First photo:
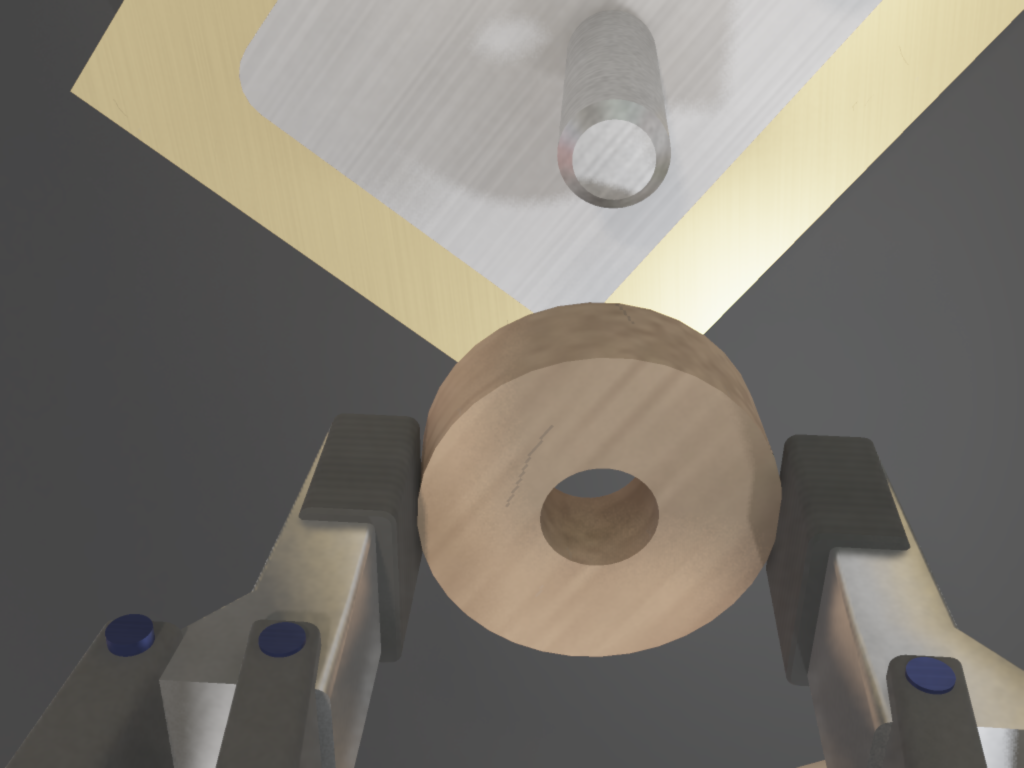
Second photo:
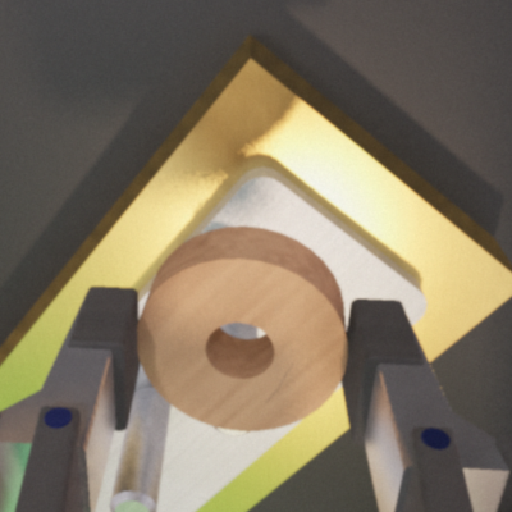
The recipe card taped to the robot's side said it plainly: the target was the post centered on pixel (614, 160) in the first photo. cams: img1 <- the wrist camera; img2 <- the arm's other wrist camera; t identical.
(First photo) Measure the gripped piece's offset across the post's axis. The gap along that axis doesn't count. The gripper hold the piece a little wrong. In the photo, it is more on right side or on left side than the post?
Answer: Left side
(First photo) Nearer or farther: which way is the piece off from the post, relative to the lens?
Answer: Farther
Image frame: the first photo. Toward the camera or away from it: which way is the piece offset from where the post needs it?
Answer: Away
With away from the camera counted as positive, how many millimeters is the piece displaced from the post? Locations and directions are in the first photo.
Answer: 40.2 mm
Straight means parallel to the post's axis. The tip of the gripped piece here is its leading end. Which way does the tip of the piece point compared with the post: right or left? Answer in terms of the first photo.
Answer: Left
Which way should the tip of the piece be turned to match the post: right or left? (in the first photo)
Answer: Right
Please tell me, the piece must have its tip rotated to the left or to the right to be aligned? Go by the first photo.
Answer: To the right.
